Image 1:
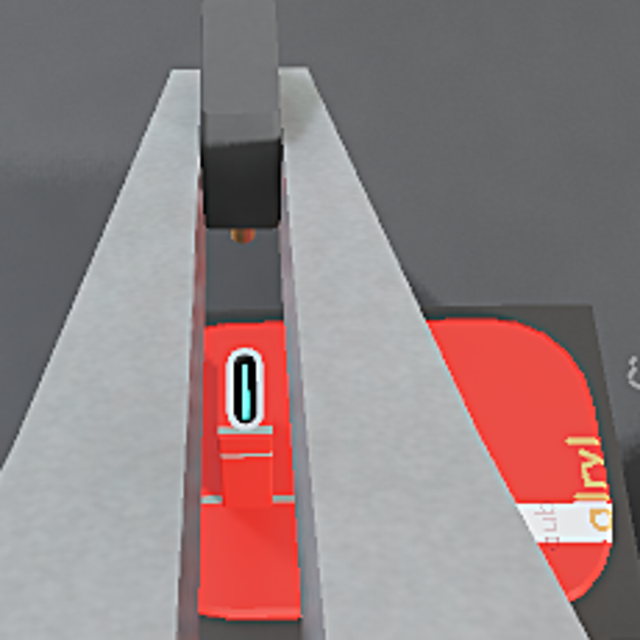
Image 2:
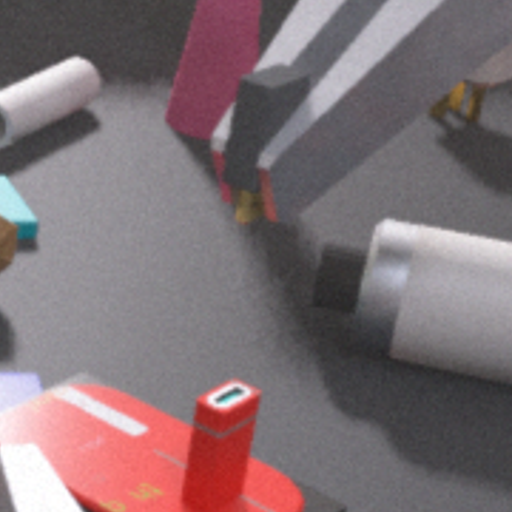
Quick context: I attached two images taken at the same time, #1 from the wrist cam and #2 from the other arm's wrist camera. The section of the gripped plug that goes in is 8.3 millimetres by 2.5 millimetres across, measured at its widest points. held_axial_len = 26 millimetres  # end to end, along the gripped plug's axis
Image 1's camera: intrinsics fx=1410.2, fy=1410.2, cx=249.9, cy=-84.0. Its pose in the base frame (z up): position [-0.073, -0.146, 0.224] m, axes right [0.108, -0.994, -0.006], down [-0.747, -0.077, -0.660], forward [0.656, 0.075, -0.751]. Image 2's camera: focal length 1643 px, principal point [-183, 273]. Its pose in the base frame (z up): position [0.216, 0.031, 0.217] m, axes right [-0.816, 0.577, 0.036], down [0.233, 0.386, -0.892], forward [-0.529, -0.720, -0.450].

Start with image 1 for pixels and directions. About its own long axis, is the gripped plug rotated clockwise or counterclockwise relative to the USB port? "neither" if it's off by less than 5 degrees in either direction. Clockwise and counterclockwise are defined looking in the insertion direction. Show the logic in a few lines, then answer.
Across its bottom, its midline runs from [229, 207] to [254, 207]
Matched to the USB port, that would run from [229, 207] to [254, 207]
So it's rolled about 0°
=> neither

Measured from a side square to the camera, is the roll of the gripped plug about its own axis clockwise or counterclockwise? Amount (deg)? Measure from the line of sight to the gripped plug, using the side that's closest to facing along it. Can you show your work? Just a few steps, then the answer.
Across its bottom, its midline runs from [229, 207] to [254, 207]
Square to the camera, that would run from [229, 207] to [254, 207]
So it's rolled about 0°
=> 0 degrees

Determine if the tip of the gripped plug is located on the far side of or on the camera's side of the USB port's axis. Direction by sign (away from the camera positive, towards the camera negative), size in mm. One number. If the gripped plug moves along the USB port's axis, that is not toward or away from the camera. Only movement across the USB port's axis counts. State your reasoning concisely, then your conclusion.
Image 1: bottom at [242, 207], USB port at [245, 388]
Image 2: bottom at [251, 216], USB port at [229, 395]
Let g be the gap along the axis, d the offset away from image 1's camera, and s the offset to the right in image 1
s ≈ 0.1 mm
In image 1 it looks 17.2 mm out along the axis: 0.39 g + 0.92 d = 17.2
In image 2 it looks 31.8 mm out along the axis: 0.87 g - 0.43 d + 0.24 s = 31.8
Solving: g = 37.8 mm, d = 2.7 mm
=> 2.7
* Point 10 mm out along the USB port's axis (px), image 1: [244, 352]
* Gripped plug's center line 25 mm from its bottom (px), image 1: [239, 61]
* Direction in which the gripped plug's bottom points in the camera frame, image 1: [0.01, 0.66, 0.75]
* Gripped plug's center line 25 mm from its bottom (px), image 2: [274, 81]
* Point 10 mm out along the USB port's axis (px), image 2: [237, 349]
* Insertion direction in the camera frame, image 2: [-0.04, 0.89, 0.45]
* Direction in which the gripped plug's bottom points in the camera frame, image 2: [-0.04, 0.89, 0.45]
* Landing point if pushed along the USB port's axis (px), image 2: [220, 400]
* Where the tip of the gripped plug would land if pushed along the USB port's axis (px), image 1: [245, 366]
